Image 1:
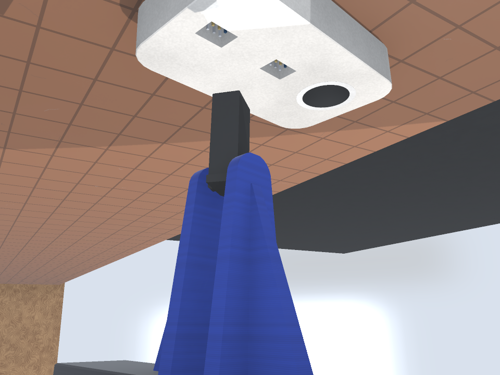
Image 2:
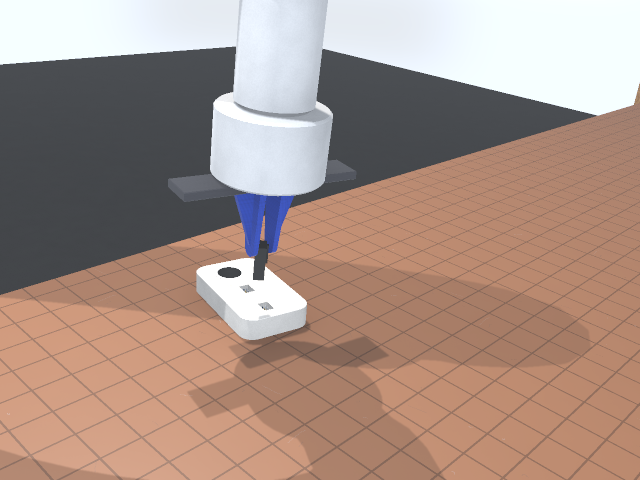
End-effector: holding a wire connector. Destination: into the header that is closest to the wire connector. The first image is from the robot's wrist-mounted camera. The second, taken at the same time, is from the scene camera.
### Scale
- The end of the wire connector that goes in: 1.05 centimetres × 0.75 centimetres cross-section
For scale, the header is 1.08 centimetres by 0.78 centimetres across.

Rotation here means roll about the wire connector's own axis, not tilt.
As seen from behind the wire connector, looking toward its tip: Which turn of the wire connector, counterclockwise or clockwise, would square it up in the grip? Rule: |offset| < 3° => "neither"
counterclockwise
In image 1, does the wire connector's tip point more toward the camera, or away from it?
away
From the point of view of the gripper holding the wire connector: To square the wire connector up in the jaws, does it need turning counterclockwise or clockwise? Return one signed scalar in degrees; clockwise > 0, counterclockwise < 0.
-30.1
